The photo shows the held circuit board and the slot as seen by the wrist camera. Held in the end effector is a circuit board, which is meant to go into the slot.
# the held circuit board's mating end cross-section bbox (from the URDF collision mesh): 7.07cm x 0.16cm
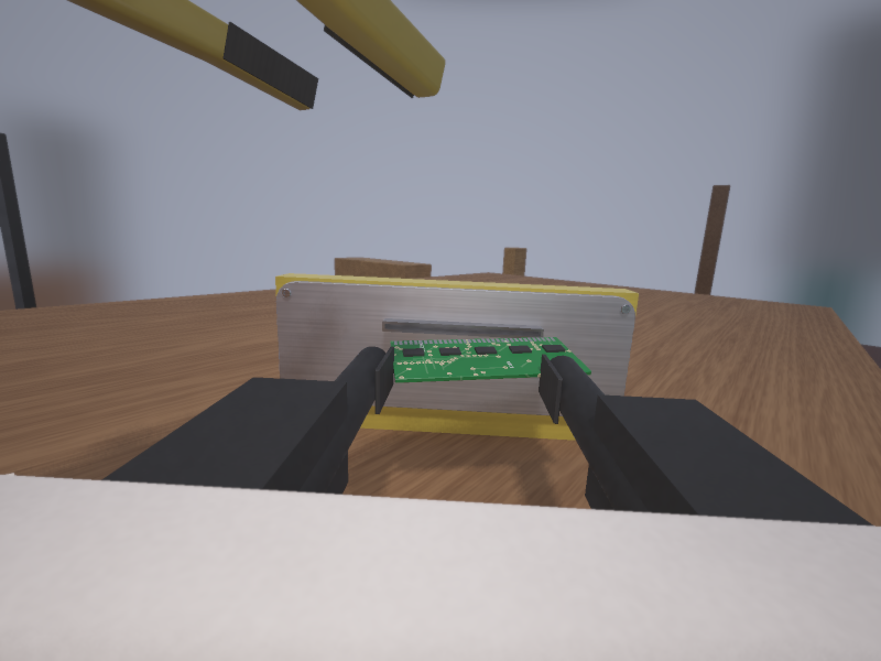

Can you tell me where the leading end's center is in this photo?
(476,340)

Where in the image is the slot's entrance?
(462,330)

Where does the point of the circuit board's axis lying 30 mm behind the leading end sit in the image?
(496,374)

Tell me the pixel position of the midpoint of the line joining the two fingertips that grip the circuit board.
(466,369)

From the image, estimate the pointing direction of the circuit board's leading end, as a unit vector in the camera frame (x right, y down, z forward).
[-0.17, -0.39, 0.91]

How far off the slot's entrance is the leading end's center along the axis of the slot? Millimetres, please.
Hard to tell when looking along the axis: probably 4 to 24 mm. A look from the side would help.

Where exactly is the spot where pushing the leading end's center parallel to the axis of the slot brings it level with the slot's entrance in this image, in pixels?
(474,330)

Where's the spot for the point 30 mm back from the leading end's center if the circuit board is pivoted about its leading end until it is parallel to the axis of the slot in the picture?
(478,361)

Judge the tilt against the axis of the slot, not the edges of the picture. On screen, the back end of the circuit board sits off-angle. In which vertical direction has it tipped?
Down

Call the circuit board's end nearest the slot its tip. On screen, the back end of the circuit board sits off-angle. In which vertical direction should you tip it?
Up

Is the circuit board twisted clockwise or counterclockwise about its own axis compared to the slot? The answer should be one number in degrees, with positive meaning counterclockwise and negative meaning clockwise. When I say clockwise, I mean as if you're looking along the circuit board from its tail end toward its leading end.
0

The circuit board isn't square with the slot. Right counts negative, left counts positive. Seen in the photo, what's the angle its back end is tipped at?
-12°

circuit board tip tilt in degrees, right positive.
-12
